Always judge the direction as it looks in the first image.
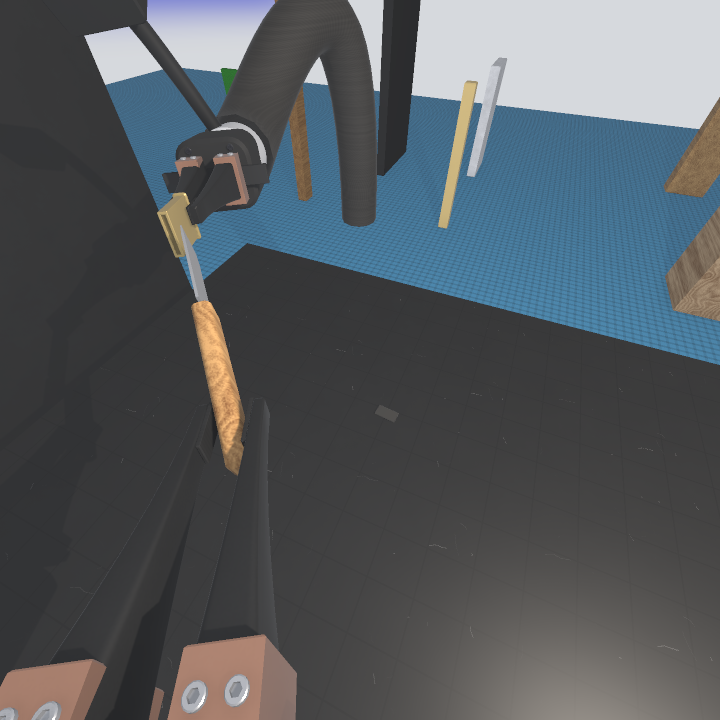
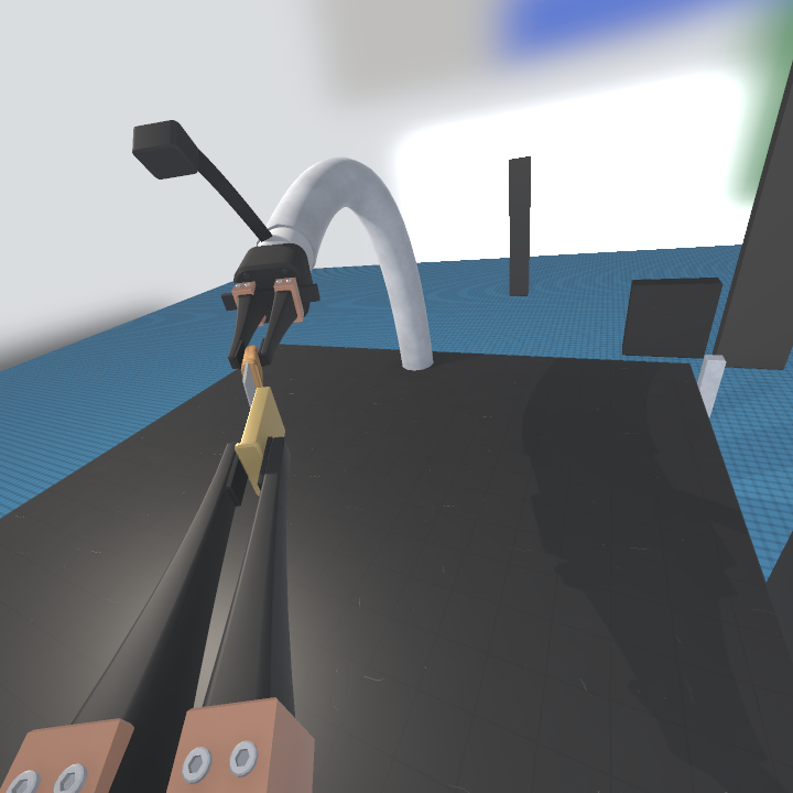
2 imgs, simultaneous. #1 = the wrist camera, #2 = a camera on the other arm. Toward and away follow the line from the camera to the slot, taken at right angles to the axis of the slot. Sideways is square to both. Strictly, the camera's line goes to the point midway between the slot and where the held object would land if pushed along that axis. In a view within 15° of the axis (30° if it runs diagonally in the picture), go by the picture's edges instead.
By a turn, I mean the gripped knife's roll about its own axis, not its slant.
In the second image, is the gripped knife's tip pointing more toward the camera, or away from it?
toward
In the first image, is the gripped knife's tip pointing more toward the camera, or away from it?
away
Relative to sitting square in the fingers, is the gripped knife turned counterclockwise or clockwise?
clockwise
